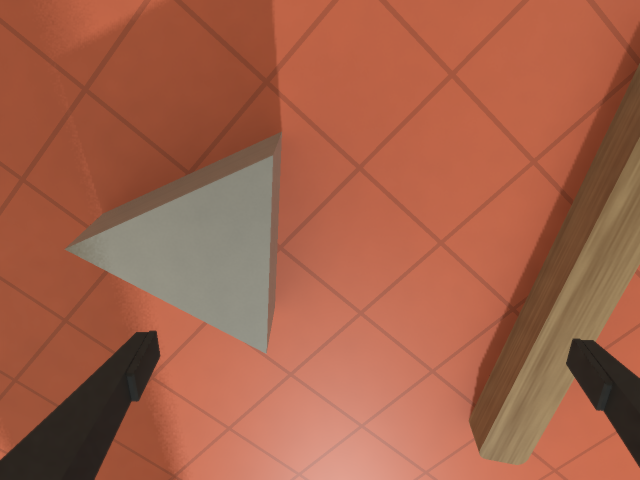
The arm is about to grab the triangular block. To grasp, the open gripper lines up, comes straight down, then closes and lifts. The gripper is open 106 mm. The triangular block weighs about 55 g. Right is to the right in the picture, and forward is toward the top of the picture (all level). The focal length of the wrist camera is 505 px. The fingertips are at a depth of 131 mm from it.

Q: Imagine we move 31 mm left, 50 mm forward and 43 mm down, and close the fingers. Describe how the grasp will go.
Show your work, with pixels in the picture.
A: Open fingertips: (78, 116) and (435, 121)
Their height above the table: 15 mm
Way in: clear.
Between the pads: nothing. They close 3 mm to the side of it.
Answer: The fingers miss it, and close on air.

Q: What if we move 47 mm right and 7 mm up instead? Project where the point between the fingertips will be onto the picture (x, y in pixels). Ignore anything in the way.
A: (556, 365)

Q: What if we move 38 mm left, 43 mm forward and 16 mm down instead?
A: (213, 166)
